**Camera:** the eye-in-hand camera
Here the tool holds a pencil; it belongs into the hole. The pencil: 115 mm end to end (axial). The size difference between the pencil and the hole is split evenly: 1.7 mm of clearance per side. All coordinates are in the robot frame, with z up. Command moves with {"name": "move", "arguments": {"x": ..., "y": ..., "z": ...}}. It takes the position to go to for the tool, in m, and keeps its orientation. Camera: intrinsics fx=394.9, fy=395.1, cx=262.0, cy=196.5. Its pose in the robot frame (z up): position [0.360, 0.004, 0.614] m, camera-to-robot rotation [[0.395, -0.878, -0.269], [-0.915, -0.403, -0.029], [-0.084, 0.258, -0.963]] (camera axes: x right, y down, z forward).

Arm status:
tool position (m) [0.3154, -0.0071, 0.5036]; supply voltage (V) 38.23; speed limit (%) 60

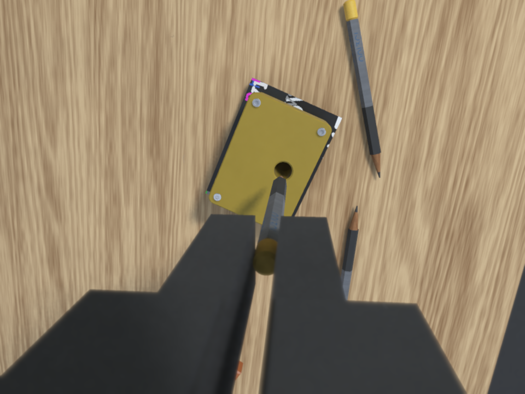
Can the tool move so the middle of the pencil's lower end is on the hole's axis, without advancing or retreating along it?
{"name": "move", "arguments": {"x": 0.3148, "y": -0.0077, "z": 0.5036}}

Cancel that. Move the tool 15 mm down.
{"name": "move", "arguments": {"x": 0.3154, "y": -0.0071, "z": 0.4886}}
